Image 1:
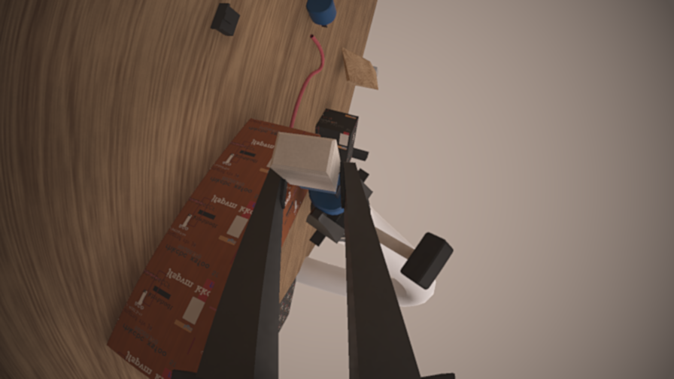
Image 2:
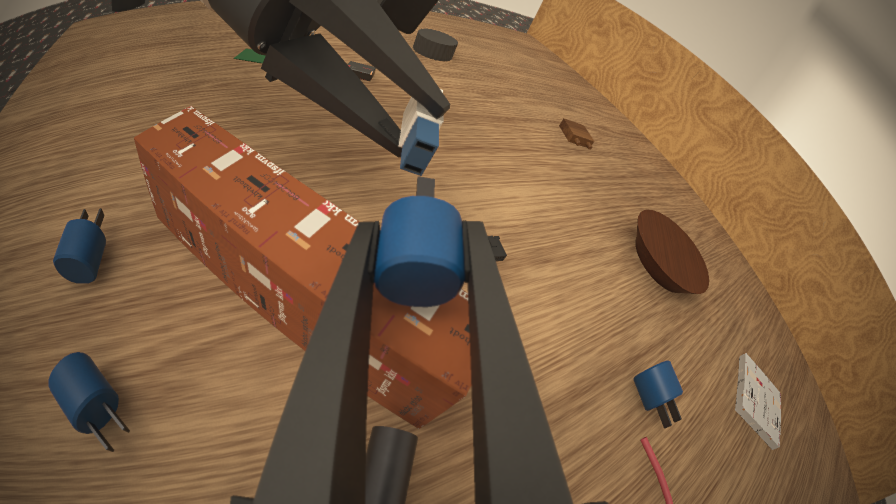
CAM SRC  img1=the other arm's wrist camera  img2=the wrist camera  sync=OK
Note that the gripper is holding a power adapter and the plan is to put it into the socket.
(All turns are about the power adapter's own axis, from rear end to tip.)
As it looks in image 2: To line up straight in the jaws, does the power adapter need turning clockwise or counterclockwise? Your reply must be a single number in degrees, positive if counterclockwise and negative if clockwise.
12

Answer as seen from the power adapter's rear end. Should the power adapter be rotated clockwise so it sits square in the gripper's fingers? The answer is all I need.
No

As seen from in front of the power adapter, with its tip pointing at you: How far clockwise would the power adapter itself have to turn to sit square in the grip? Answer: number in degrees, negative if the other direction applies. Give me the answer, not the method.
12
